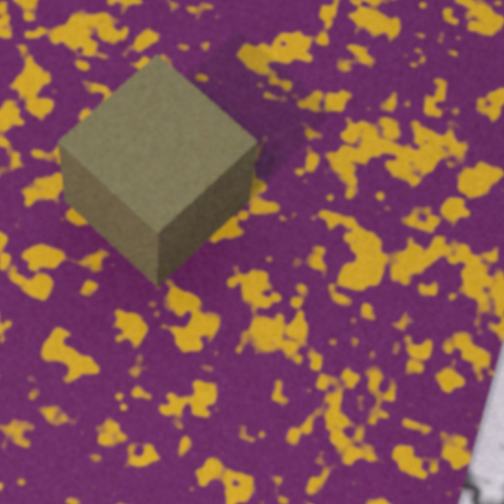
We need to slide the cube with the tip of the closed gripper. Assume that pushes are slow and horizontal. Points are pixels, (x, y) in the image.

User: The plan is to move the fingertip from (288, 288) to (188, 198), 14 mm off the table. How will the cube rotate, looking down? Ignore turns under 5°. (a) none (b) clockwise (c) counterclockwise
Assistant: a
